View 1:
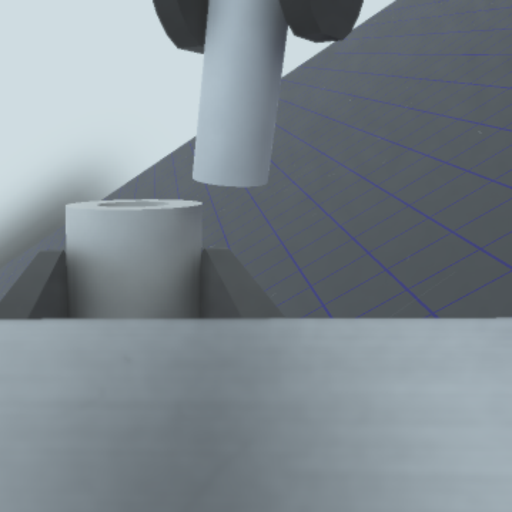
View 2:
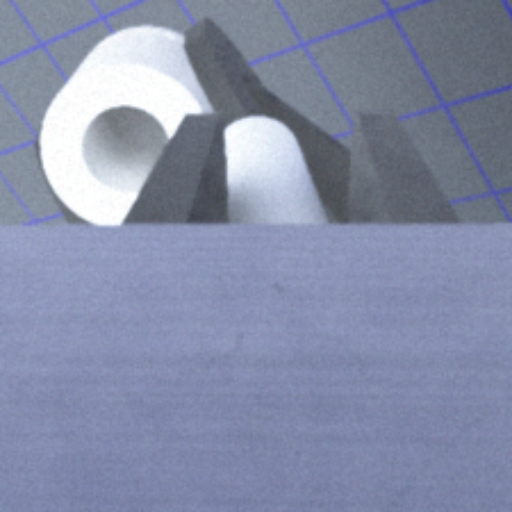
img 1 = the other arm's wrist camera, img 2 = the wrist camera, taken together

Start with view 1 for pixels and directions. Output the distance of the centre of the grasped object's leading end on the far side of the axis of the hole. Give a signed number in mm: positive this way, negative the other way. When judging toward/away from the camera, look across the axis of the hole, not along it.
-6.9

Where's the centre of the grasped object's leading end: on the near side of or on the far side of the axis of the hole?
Near side

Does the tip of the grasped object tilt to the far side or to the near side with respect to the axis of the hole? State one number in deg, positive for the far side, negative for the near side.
7

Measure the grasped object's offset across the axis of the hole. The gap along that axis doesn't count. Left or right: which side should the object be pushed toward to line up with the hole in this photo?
left

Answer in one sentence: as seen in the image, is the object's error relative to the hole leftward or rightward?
Its error is rightward.

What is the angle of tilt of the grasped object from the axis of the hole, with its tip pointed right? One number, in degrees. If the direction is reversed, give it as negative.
-4

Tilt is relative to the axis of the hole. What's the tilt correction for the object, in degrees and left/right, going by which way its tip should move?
4° right

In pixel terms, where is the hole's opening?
(133, 204)

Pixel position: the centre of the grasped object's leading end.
(229, 179)

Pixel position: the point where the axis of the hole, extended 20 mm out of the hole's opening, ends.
(133, 48)

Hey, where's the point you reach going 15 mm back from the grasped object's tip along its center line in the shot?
(244, 50)

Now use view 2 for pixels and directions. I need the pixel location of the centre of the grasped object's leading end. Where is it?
(255, 158)

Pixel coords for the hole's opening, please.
(126, 149)

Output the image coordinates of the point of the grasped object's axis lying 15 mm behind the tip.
(272, 214)

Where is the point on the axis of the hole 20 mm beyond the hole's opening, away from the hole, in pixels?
(99, 208)

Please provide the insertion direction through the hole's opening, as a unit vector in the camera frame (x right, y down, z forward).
[0.08, -0.33, 0.94]

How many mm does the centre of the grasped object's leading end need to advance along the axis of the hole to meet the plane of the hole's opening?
3.3 mm

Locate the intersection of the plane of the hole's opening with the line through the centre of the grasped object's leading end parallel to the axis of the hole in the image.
(256, 149)

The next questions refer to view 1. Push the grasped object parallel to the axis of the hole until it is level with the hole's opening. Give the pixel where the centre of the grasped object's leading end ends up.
(228, 206)

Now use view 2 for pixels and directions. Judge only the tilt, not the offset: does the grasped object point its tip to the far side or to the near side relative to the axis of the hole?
Near side

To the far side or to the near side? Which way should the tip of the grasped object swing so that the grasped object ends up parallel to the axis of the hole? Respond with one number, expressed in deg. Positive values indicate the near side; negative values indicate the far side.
-2

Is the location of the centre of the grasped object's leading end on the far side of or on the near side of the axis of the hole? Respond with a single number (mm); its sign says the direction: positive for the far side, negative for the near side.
-3.8
